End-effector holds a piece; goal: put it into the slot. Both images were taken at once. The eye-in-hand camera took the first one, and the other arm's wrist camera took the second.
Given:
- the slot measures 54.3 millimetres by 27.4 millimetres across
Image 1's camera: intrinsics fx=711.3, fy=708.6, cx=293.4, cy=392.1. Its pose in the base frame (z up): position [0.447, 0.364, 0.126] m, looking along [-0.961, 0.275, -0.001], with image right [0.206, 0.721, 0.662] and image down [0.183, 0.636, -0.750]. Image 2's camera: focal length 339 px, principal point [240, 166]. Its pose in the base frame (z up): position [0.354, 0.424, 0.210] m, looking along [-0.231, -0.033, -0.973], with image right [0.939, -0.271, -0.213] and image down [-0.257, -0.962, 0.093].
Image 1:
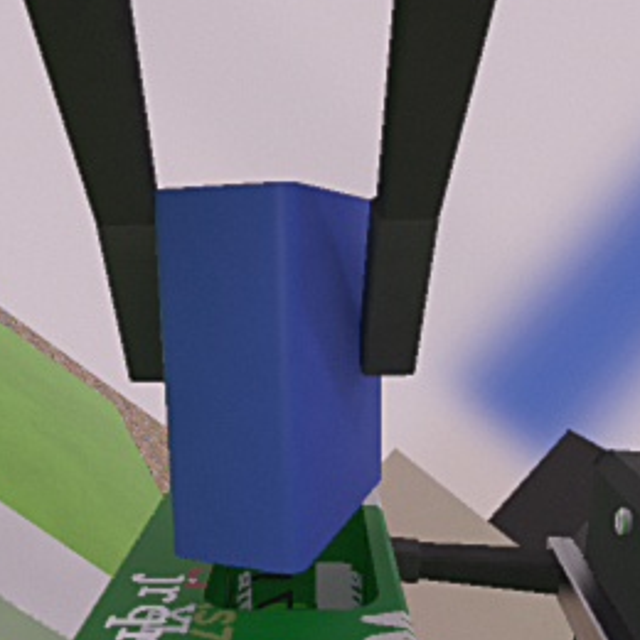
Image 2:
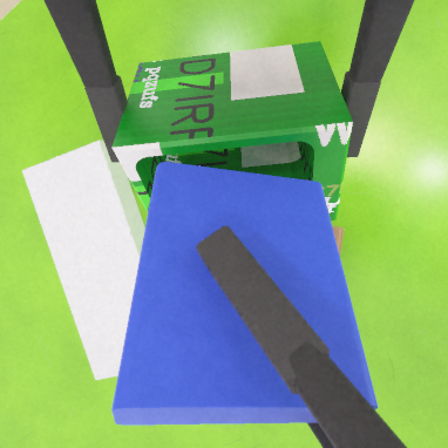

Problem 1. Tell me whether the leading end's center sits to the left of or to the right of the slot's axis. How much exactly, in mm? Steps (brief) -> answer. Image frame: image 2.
Leading end at [236, 195], slot at [227, 179]
Gap along the axis ≈ 6.4 mm
Pushed straight in, it lands at [236, 179]
Its miss has a component of 8.1 px to the right
Scale that way ≈ 3.12 px/mm
Offset = 8.1 / 3.12 = 2.6 mm
Answer: right, 2.6 mm
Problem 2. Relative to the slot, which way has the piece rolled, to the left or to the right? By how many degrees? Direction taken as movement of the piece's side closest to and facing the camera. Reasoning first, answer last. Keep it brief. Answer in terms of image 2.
Across its leading end, its midline runs from [155, 185] to [311, 204]
Matched to the slot, that would run from [158, 202] to [316, 187]
So it's rolled about 20° to the right
Answer: right, 20°
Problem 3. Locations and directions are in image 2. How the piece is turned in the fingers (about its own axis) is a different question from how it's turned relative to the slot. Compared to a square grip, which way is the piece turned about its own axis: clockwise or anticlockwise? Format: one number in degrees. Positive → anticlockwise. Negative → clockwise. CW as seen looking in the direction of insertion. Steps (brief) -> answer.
Across its leading end, its midline runs from [155, 185] to [311, 204]
Square in the fingers, that would run from [160, 205] to [316, 184]
So it's rolled about 23° clockwise
Answer: -23
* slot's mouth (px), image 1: [294, 538]
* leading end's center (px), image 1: [291, 510]
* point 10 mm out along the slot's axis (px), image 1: [293, 487]
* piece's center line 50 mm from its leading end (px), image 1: [284, 228]
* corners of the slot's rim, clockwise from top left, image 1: [237, 491], [360, 490], [381, 609], [197, 610]
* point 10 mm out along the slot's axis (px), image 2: [228, 204]
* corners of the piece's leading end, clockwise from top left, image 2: [156, 160], [325, 182], [298, 223], [153, 207]
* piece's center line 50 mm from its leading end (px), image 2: [242, 385]
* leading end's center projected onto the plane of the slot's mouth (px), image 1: [292, 543]
